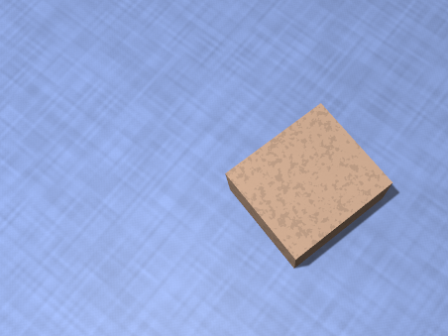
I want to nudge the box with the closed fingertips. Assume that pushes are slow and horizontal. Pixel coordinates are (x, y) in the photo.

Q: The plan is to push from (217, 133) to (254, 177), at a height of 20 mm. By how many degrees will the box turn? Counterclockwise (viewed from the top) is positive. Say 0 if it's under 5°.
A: 15
